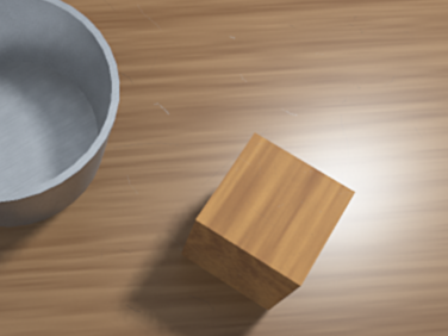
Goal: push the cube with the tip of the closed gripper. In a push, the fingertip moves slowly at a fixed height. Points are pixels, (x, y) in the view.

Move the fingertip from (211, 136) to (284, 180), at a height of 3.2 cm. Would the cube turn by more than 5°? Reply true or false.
true
